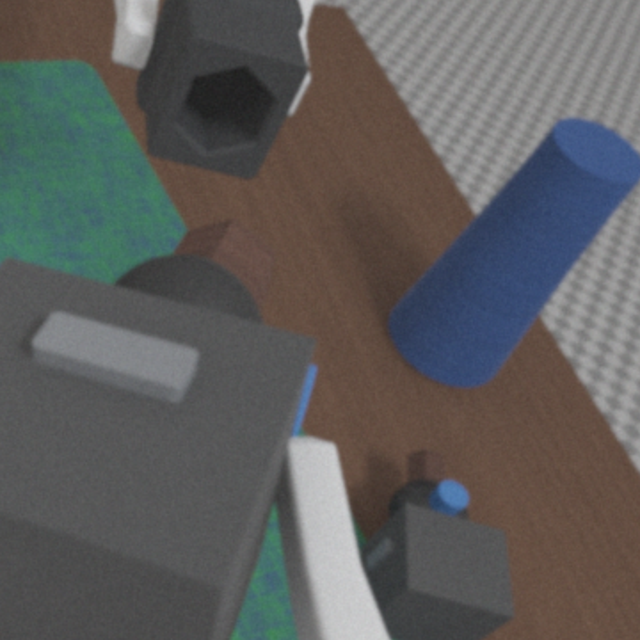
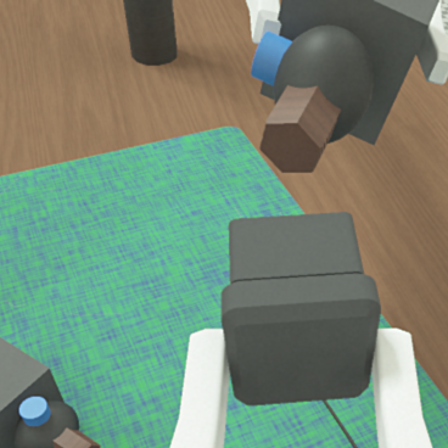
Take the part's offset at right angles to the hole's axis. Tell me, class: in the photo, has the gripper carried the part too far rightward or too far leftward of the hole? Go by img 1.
It has carried it too far leftward.

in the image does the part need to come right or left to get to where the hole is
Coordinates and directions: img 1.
right

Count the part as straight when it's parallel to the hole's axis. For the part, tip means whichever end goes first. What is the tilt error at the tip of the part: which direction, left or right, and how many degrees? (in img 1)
Right, 20°

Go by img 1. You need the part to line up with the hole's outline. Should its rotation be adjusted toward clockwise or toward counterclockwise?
It should be adjusted toward clockwise.

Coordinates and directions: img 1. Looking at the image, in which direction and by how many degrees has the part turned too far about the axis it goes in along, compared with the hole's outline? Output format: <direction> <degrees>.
counterclockwise 15

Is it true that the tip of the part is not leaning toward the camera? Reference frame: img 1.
Yes

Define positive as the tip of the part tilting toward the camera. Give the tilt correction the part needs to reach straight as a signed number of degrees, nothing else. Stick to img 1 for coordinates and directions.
13
